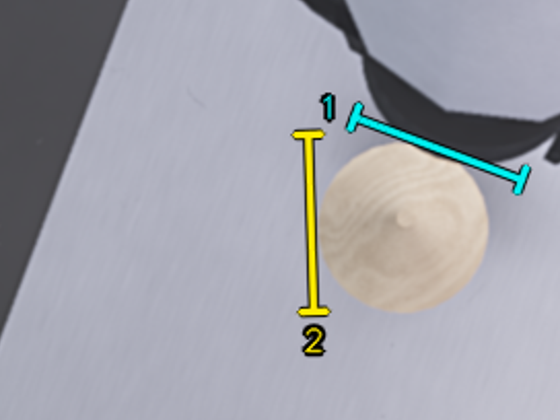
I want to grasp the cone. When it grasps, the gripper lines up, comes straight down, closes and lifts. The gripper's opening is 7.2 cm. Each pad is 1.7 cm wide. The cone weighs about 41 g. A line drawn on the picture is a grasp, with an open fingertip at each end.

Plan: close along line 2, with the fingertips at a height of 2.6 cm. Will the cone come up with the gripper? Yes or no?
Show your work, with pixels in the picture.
Open fingertips: [308, 134] and [313, 311]
Way in: clear.
Between the pads: nothing. They close 1.2 cm to the side of it.
Answer: No
